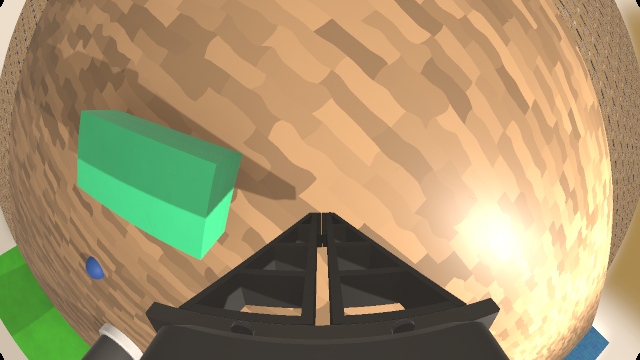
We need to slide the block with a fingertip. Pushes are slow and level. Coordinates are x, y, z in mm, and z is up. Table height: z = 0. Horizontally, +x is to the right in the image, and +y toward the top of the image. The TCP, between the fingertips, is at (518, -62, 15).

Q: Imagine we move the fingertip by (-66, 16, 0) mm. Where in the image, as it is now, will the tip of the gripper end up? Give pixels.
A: (211, 190)

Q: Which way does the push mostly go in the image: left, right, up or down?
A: left

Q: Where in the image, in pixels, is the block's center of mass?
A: (143, 171)

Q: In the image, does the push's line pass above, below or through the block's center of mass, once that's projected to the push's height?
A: Through it

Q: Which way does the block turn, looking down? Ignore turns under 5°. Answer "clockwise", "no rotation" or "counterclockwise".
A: no rotation

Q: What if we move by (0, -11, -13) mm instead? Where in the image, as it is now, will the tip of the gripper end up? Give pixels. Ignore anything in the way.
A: (321, 226)

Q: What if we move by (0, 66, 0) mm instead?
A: (321, 98)
